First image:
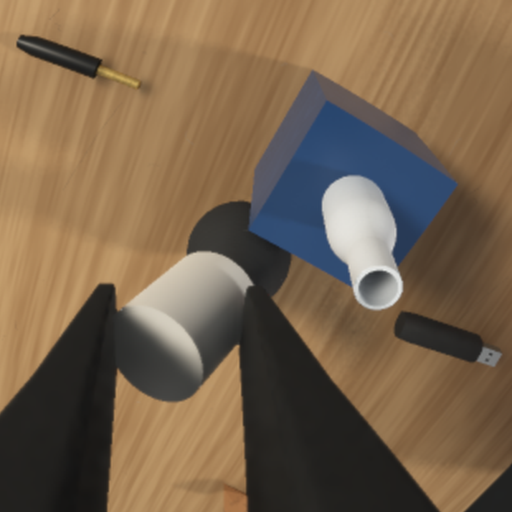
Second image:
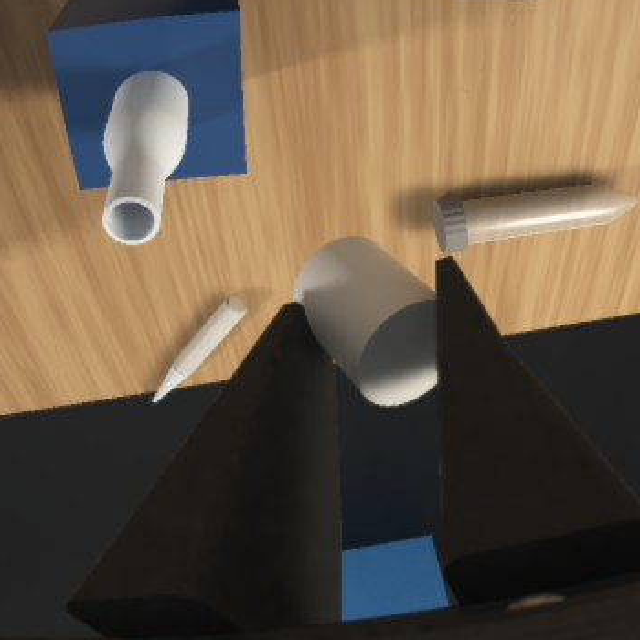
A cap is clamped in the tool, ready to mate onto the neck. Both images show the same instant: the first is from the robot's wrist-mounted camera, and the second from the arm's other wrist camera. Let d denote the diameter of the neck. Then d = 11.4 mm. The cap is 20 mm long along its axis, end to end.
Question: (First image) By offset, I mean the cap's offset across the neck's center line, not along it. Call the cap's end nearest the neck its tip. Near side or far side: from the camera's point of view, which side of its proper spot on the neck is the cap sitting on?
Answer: Near side

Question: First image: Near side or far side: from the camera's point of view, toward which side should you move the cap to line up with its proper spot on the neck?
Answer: Far side

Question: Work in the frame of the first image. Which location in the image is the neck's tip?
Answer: (378, 288)

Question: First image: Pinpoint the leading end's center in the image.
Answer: (214, 295)

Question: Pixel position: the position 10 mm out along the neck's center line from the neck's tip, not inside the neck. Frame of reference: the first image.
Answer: (384, 311)

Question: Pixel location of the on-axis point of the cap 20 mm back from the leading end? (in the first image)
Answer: (153, 355)

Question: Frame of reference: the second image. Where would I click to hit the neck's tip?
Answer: (131, 221)

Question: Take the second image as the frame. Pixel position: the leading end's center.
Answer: (341, 284)

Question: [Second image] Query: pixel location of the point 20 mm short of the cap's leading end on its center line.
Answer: (411, 354)

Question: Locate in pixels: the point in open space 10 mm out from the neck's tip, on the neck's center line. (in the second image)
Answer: (126, 254)

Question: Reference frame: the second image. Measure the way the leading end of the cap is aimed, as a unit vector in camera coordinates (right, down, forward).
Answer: [-0.47, -0.54, 0.70]

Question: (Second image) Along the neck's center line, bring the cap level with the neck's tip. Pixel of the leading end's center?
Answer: (318, 183)

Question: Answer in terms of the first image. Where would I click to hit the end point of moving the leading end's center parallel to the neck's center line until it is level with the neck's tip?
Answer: (227, 229)
